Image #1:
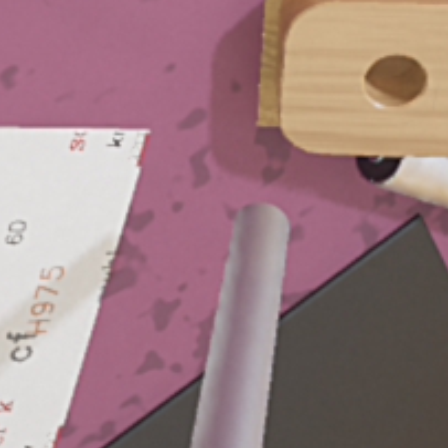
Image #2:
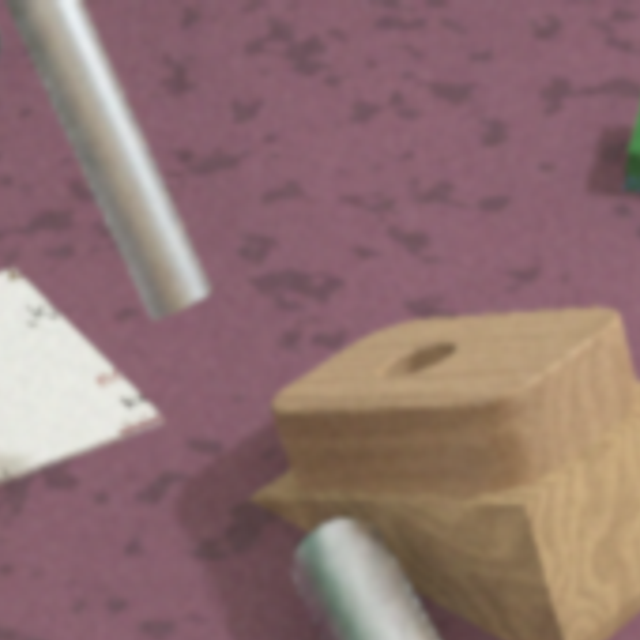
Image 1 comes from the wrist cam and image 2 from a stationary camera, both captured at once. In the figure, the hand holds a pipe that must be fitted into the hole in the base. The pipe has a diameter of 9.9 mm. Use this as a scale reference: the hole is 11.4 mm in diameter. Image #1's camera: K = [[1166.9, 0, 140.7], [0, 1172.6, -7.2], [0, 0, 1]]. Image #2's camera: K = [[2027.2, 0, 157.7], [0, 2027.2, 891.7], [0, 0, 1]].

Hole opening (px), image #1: [394, 82]
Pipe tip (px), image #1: [261, 224]
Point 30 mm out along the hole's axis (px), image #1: [421, 182]
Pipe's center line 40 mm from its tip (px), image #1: [234, 395]
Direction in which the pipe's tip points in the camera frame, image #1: [0.19, -0.47, 0.86]
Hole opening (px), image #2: [416, 359]
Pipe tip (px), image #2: [181, 304]
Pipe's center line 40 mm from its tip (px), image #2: [62, 43]
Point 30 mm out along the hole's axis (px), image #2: [357, 161]
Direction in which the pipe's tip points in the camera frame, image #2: [0.43, 0.83, 0.35]
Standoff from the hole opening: 18.4 mm
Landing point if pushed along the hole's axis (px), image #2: [222, 418]
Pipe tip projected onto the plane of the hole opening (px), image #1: [257, 162]
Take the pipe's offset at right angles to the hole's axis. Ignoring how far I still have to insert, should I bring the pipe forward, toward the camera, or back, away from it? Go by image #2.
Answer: I should bring it forward.
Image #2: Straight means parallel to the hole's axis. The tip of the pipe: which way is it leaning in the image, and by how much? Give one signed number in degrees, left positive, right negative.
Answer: -5°
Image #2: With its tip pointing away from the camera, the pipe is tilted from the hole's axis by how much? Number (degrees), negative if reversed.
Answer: -6
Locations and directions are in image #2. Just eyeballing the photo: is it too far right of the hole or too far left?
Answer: It's too far left.
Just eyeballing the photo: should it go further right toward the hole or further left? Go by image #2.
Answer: It should go further right.
